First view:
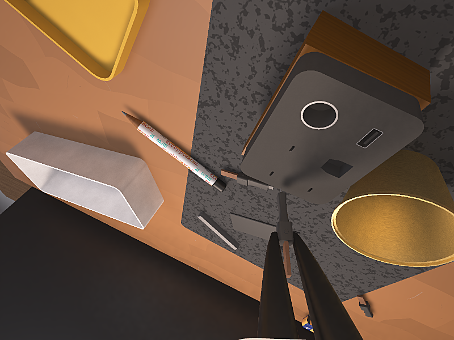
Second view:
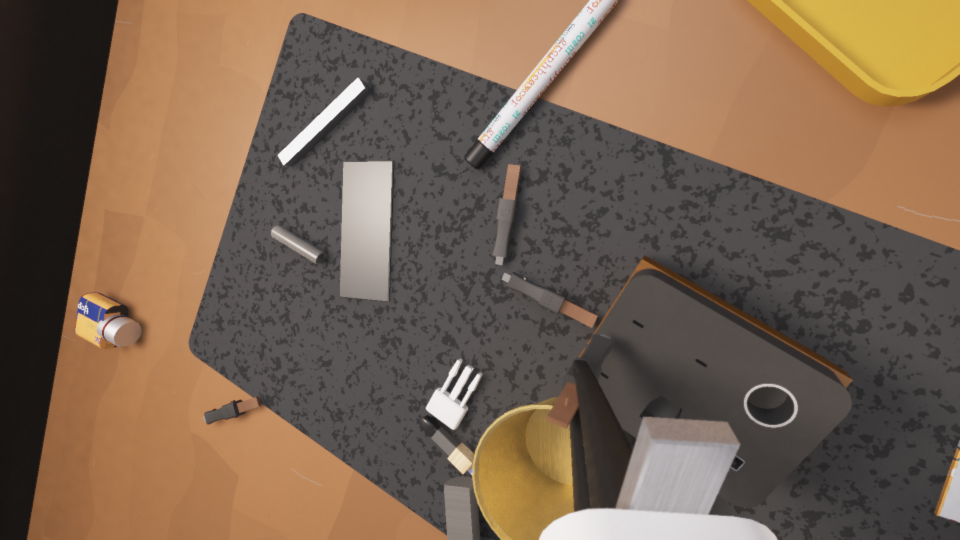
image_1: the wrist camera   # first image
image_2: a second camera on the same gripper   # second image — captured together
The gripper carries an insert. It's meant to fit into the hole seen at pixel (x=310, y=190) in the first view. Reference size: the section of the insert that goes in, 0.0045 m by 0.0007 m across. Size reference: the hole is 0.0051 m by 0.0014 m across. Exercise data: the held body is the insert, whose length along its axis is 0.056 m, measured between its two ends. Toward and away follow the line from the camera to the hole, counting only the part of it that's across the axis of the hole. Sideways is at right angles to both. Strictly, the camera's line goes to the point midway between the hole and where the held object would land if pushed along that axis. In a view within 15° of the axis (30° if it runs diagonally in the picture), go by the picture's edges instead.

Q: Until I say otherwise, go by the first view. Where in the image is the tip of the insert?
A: (280, 189)
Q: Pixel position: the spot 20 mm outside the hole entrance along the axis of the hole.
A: (306, 216)
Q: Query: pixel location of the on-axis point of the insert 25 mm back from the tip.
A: (283, 224)
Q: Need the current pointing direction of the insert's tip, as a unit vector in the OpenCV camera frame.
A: [0.03, -0.83, 0.55]
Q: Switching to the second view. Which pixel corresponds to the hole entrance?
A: (603, 375)
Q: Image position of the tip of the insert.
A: (606, 336)
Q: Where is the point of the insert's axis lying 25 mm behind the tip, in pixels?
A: (587, 369)
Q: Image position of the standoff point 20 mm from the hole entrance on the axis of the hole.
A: (594, 394)
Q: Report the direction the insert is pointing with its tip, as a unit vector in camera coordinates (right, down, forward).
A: [0.50, -0.39, 0.78]
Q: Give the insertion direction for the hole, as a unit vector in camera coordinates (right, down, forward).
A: [0.41, -0.17, 0.90]
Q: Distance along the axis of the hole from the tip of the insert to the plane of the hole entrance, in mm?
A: 2.9 mm
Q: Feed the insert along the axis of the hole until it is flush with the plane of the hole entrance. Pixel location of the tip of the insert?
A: (607, 334)
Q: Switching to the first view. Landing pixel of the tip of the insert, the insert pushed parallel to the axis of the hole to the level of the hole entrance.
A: (281, 186)
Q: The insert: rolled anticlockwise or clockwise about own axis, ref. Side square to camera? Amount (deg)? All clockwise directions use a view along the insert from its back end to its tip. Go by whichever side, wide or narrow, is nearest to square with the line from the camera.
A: Hard to tell from this view: somewhere between 27° clockwise and 32° anticlockwise. A closer look or another angle would help.
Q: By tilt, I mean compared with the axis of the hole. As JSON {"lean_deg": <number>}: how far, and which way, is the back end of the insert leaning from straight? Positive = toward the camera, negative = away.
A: {"lean_deg": -5}
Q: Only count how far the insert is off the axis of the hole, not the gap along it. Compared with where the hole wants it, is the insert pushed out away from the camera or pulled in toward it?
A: Pushed out
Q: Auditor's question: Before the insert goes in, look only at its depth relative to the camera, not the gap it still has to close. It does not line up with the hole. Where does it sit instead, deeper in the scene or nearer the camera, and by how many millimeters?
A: Deeper in the scene, 0.8 mm
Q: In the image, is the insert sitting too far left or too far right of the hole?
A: Left
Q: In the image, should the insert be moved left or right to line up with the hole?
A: Right
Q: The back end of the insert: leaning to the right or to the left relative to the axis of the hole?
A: Right
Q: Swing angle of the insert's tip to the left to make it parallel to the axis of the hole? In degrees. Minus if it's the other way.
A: -14
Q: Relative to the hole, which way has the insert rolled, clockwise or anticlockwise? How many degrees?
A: 17° anticlockwise
